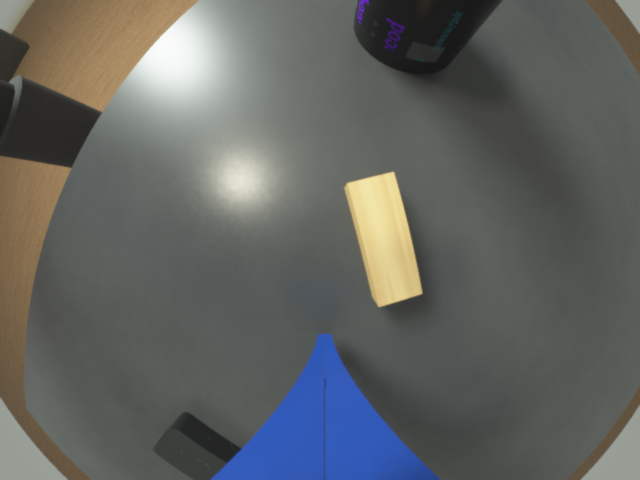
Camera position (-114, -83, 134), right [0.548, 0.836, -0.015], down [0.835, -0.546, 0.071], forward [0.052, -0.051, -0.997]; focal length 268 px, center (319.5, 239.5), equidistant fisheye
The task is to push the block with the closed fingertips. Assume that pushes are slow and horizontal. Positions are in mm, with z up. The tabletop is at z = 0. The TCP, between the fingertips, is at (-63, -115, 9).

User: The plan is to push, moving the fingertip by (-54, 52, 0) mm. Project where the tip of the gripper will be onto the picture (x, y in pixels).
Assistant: (355, 192)

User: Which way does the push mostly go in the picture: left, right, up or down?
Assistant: up

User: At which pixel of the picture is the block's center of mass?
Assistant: (383, 239)

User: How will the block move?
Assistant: It slides, and turns clockwise by about 10° (seen from above).
